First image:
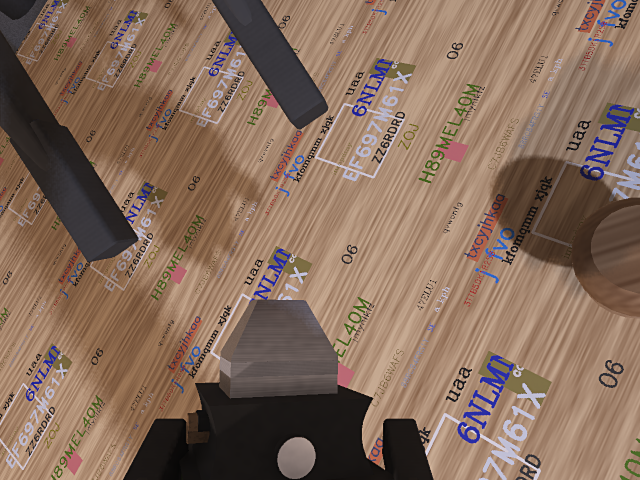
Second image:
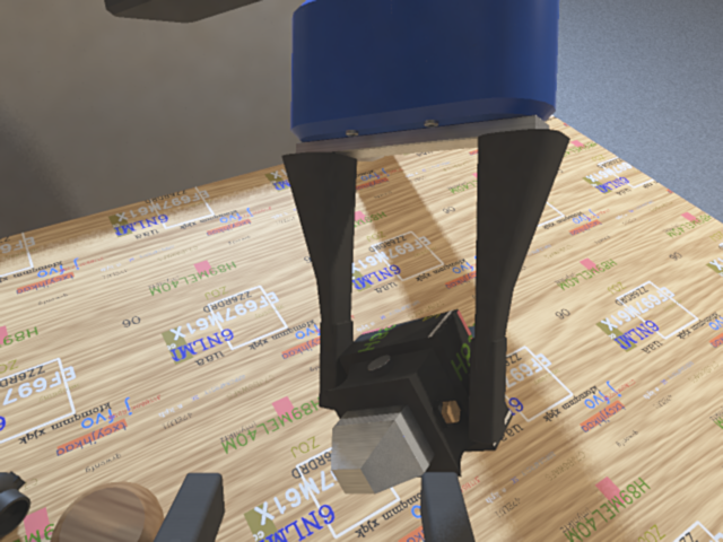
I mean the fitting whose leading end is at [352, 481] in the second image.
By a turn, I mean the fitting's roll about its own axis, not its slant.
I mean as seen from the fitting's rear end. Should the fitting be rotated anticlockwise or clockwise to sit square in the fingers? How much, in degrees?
Anticlockwise, 19°

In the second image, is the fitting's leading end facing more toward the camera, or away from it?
Toward

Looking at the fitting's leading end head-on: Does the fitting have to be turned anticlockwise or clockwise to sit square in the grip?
Clockwise

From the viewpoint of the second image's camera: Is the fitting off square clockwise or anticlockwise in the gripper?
Anticlockwise

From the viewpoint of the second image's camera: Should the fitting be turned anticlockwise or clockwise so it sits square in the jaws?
Clockwise
